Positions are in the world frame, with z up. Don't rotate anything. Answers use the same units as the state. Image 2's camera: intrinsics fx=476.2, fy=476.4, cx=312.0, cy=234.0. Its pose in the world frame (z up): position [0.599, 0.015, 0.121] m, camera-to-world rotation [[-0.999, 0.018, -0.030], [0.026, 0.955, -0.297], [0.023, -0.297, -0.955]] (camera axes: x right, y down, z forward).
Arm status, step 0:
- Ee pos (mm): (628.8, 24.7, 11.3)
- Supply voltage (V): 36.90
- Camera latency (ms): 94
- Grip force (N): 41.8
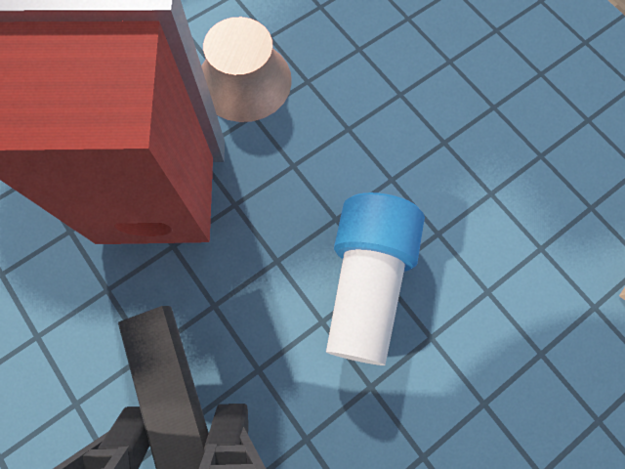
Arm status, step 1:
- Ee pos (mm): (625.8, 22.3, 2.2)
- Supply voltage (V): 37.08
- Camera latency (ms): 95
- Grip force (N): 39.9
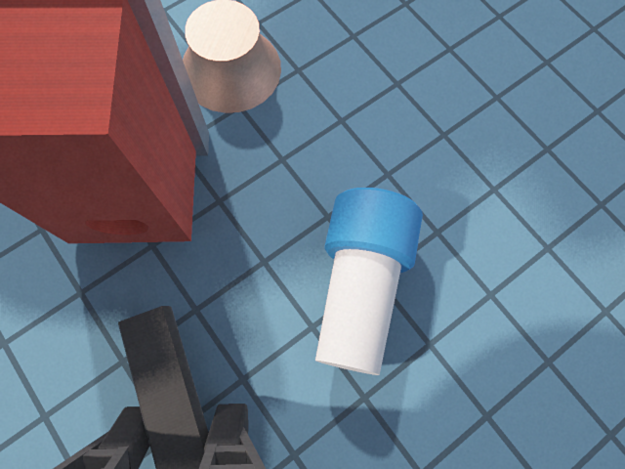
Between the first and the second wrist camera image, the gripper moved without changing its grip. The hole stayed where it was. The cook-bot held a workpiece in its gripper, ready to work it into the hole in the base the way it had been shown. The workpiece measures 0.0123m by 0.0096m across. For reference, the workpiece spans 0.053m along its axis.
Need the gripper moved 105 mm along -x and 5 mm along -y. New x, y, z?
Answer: (520.8, 17.3, 2.2)
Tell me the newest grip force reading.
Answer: 39.9 N
